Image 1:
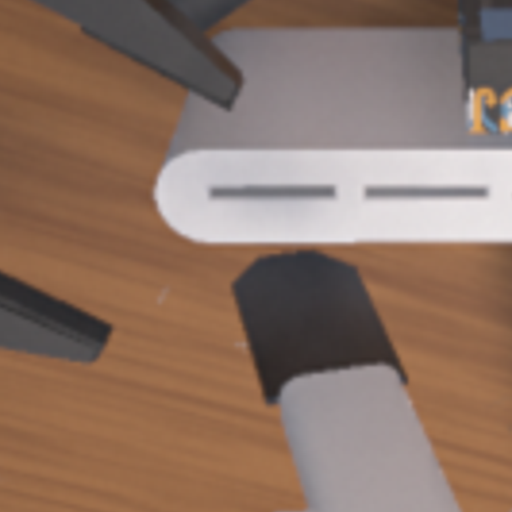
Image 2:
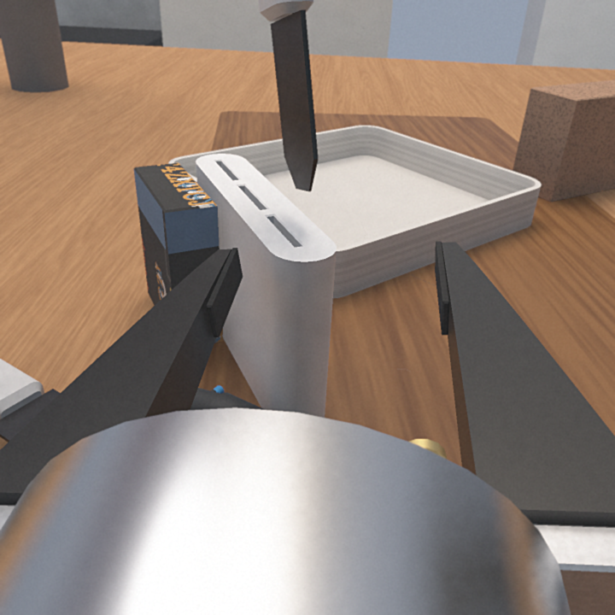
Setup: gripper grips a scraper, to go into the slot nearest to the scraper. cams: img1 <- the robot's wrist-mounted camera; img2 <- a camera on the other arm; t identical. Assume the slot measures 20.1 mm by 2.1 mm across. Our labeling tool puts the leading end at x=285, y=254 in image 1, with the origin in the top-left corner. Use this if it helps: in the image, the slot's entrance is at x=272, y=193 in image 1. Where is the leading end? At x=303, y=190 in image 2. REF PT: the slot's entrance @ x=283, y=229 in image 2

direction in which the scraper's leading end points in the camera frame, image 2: [0.09, 0.94, 0.32]
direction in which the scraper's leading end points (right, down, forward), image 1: [-0.28, -0.51, 0.81]

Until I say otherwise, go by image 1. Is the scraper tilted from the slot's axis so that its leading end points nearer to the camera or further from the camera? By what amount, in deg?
5° further

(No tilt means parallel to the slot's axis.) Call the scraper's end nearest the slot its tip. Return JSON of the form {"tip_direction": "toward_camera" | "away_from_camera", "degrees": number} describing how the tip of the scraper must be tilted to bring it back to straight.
{"tip_direction": "toward_camera", "degrees": 5}

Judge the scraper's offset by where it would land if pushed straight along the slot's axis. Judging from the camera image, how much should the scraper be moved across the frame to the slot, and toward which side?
3.6 mm toward the left
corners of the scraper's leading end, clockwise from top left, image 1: x=257, y=256, x=312, y=249, x=312, y=252, x=258, y=259
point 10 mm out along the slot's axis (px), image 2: x=284, y=192
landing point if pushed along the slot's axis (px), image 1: x=289, y=226

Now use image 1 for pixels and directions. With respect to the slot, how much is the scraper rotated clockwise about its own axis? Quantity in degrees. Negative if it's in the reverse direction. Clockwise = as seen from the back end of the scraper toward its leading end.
0
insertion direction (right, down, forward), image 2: [-0.04, 0.85, 0.52]
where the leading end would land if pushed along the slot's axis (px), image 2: x=302, y=223
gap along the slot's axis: 9.0 mm
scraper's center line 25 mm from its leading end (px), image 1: x=316, y=335
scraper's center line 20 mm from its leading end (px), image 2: x=295, y=106
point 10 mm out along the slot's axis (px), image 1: x=266, y=223

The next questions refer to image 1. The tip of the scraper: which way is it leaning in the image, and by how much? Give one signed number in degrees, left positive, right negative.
14°

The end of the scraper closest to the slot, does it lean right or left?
It leans left.

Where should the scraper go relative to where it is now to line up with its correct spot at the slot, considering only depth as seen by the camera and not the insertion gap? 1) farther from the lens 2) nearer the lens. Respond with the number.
2

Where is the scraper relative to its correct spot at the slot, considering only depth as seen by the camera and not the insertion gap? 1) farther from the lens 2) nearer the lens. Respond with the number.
1
